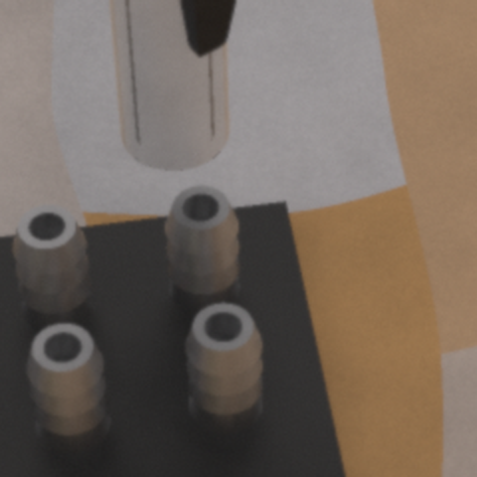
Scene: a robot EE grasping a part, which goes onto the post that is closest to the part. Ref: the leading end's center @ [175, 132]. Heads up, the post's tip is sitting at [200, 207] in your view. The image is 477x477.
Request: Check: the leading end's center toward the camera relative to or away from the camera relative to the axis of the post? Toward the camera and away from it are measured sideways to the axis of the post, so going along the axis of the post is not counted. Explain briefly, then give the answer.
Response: Leading end at [175, 132], post at [200, 207]
Gap along the axis ≈ 9.8 mm
Pushed straight on, it lands at [178, 179]
Its miss has a component of 28.7 px away from the camera
Scale that way ≈ 5.2 px/mm
Offset = 28.7 / 5.2 = 5.5 mm
=> away

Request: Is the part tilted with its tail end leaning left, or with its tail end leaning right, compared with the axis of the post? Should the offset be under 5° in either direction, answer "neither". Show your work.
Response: Leading end at [175, 132]
20 mm back along its center line: [169, 26]
If it were straight, that would be at [169, 26]
The difference has a component of 0.0 px left
At about 7.54 px/mm, that's 0.0 / 7.54 = 0.0 mm
Its tail end leans asin(0.0 / 20) = 0° that way
=> neither

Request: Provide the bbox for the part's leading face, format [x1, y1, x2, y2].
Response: [120, 93, 229, 172]

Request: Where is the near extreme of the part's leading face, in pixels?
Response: [177, 172]

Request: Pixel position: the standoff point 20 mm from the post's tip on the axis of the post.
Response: [196, 107]

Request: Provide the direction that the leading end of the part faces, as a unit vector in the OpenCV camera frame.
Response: [0.02, 0.57, 0.82]

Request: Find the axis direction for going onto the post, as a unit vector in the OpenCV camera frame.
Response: [0.02, 0.57, 0.82]
